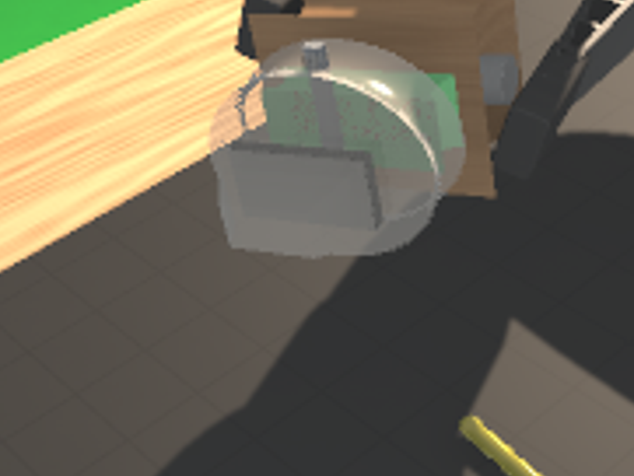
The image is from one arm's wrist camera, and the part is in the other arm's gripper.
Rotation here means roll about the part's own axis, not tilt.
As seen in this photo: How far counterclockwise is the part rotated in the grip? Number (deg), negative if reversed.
22.9
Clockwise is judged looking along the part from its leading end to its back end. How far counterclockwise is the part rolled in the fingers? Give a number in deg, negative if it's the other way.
22.9
